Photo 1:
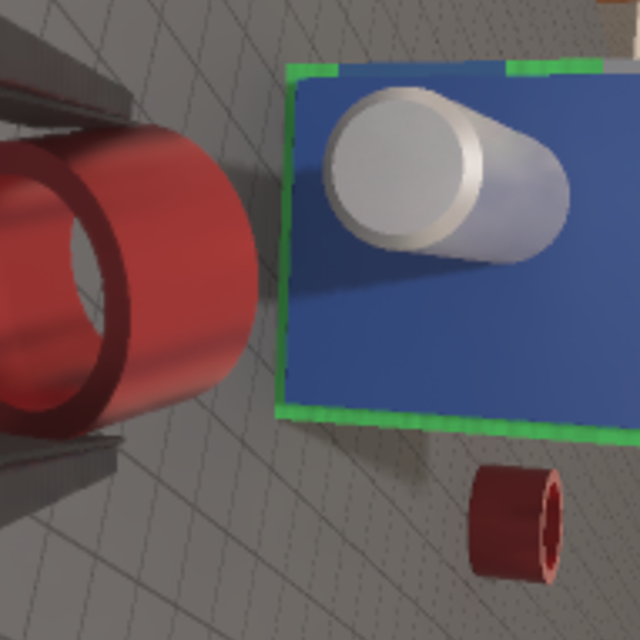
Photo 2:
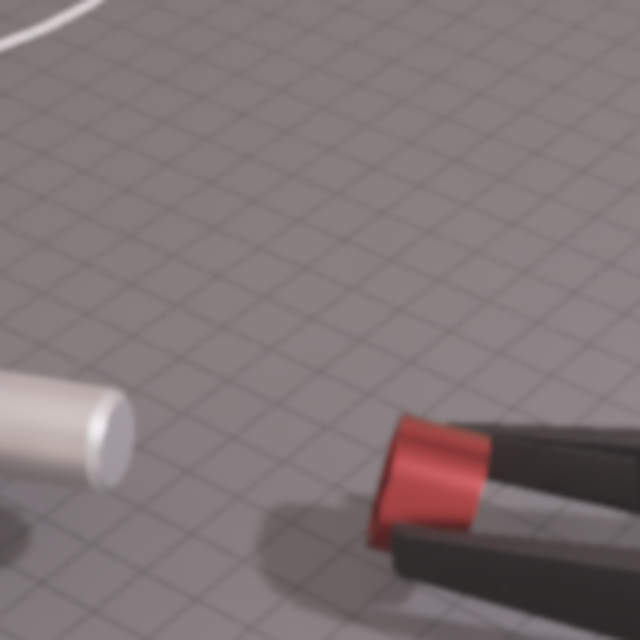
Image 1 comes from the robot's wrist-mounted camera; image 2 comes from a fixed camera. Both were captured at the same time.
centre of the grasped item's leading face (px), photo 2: [383, 480]
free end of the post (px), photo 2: [117, 443]
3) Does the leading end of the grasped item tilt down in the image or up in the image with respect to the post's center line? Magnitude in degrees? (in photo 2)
up, 5.7°
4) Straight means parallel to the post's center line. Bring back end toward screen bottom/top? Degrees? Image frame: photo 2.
Toward screen top, 5.7°
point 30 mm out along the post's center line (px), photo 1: [324, 145]
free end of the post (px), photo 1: [397, 166]
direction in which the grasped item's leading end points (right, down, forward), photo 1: [0.66, -0.11, 0.74]
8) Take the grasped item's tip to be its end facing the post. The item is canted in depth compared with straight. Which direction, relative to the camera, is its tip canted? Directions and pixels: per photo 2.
Toward the camera
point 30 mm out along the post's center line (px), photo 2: [254, 465]
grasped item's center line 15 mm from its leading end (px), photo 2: [452, 498]
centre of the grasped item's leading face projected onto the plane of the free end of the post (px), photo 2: [149, 442]
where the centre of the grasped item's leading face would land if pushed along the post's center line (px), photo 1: [311, 274]
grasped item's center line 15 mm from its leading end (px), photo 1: [47, 286]
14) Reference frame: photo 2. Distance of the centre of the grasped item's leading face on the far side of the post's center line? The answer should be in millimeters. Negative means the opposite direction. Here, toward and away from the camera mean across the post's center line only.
18.4
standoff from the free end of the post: 52.6 mm
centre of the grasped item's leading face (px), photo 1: [149, 263]
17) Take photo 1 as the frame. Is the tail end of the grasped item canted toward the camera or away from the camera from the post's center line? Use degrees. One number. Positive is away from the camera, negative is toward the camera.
16.1
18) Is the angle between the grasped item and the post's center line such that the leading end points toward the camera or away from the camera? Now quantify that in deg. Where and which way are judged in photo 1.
toward, 16.1°
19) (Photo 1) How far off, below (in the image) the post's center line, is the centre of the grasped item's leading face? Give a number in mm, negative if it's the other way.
16.0
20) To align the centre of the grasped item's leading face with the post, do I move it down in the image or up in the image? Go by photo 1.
up
